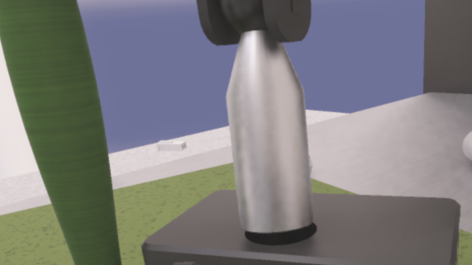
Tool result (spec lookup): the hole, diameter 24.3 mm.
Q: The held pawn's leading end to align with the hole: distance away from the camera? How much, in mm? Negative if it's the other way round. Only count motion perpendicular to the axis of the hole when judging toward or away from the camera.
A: 2
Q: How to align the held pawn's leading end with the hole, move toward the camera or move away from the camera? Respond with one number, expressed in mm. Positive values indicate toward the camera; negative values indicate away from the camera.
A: -2
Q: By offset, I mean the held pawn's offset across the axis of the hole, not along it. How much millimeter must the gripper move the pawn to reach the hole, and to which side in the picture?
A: 1 mm to the right
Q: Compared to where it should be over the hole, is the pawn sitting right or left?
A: left
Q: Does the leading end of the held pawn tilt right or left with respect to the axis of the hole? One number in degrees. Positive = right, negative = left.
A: 0.1
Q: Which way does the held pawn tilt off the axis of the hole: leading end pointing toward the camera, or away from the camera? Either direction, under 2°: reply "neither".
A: toward
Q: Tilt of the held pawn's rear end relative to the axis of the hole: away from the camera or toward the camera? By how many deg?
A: away, 7.7°
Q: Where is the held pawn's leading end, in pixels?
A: [277, 223]
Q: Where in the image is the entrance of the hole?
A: [280, 230]
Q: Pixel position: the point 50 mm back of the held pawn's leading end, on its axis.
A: [262, 65]
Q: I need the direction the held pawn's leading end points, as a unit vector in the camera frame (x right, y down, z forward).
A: [0.08, 0.97, 0.24]
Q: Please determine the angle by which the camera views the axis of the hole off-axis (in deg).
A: 67.6°
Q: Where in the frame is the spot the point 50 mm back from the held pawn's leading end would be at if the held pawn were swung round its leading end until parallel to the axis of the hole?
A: [262, 65]
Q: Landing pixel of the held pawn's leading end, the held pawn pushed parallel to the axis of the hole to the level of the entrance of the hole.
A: [278, 233]
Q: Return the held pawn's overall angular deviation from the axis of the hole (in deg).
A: 7.7°
